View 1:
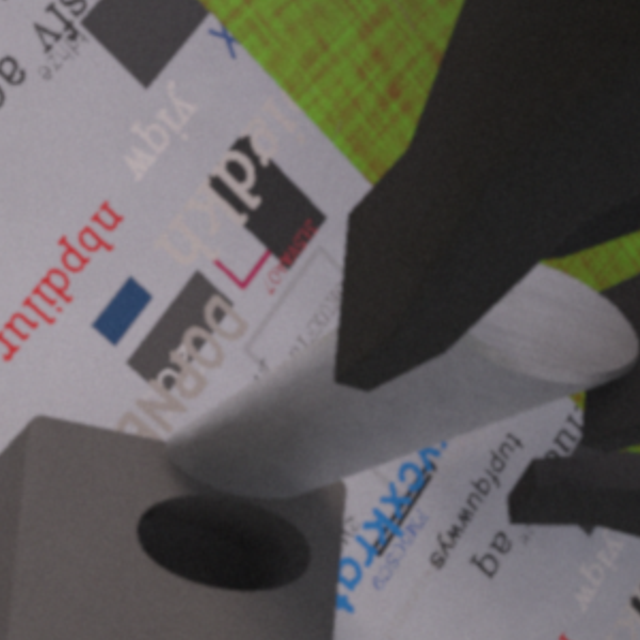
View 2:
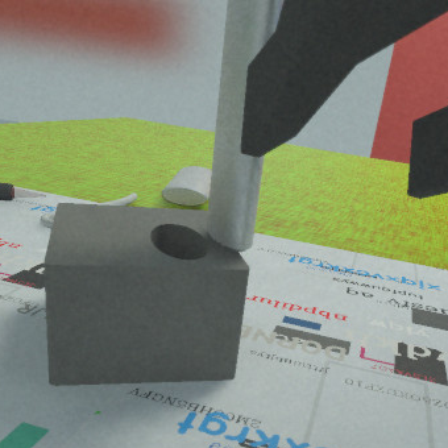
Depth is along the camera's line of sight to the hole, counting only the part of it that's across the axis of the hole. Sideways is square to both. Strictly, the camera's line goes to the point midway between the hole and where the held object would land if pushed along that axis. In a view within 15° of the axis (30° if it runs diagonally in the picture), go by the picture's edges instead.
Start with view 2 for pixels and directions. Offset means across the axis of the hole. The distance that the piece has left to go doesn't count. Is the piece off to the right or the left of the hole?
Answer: It's off to the right.
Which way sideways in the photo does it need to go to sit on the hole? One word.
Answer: left
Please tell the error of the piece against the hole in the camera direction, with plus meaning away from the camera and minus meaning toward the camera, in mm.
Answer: +2.8 mm
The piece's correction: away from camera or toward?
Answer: Toward the camera.
